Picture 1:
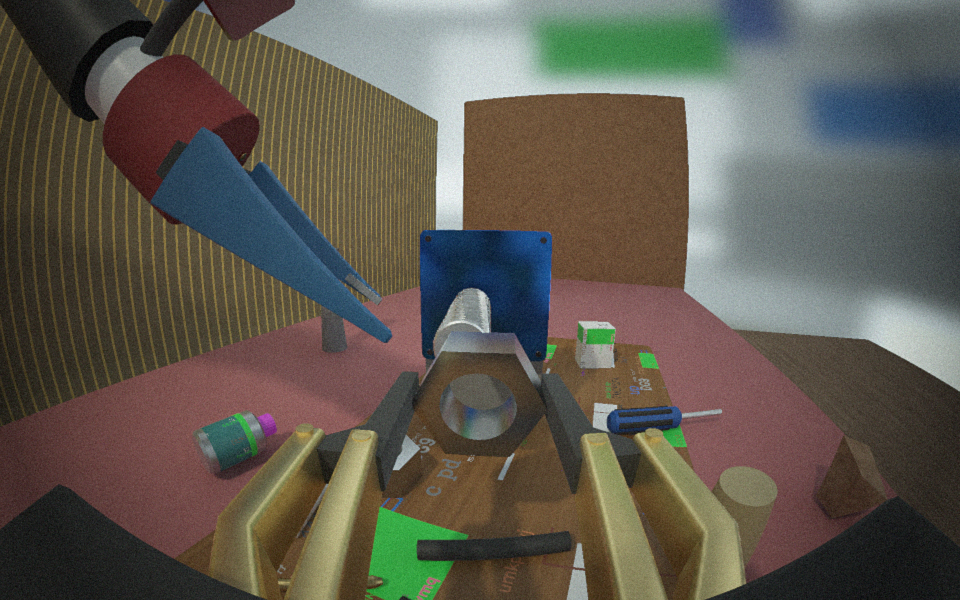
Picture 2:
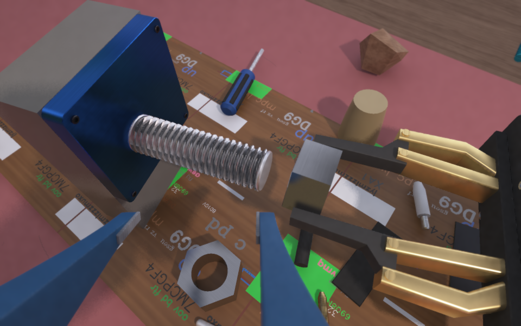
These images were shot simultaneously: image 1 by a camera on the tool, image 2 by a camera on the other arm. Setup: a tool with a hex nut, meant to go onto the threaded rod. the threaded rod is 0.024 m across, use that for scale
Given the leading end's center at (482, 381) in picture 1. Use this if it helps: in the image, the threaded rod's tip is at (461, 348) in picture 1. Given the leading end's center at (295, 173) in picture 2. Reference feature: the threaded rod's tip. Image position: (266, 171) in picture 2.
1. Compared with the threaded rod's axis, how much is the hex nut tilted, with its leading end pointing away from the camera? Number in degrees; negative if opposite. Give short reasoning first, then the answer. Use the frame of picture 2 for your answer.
If it were straight, the hex nut would be seen about 85° from end-on
It's seen about 85° from end-on
Its rear end leans 85 - 85 = 0°
Answer: 0
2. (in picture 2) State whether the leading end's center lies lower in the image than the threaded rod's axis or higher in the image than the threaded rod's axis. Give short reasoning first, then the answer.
Leading end at (295, 173), threaded rod at (266, 171)
Gap along the axis ≈ 14.4 mm
Pushed straight on, it lands at (271, 166)
Its miss has a component of 6.7 px up in the image
Scale that way ≈ 1.78 px/mm
Offset = 6.7 / 1.78 = 3.8 mm
Answer: Higher
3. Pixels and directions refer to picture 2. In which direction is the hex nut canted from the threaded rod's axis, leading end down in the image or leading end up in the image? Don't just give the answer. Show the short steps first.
Leading end at (295, 173)
20 mm back along its center line: (329, 185)
If it were straight, that would be at (329, 183)
The difference has a component of 1.7 px down in the image
At about 1.8 px/mm, that's 1.7 / 1.8 = 0.9 mm
Its rear end leans asin(0.9 / 20) = 3° that way, so its leading end points up in the image
Answer: Up
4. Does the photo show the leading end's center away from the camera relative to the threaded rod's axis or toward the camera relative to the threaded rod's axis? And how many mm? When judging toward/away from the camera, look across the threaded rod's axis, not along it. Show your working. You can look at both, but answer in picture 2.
Picture 2: leading end at (295, 173), threaded rod at (266, 171)
Picture 1: leading end at (482, 381), threaded rod at (461, 348)
Let g be the gap along the axis, d the offset away from picture 2's camera, and s the offset downward in picture 2
s ≈ -3.8 mm
In picture 2 it looks 16.2 mm out along the axis: 0.98 g + 0.18 d = 16.2
In picture 1 it looks 10.3 mm across the axis (right is positive): 0.69 d - 0.73 s = 10.3
Solving: g = 14.5 mm, d = 10.9 mm
Answer: Away, 10.9 mm
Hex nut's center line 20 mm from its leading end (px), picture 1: (477, 407)
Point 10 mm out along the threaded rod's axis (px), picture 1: (459, 357)
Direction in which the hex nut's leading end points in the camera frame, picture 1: [0.07, -0.21, 0.97]
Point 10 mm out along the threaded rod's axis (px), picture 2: (283, 176)
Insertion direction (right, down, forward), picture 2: [-0.93, -0.28, 0.22]
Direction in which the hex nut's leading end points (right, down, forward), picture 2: [-0.92, -0.32, 0.22]
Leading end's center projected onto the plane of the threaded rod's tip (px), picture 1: (482, 366)
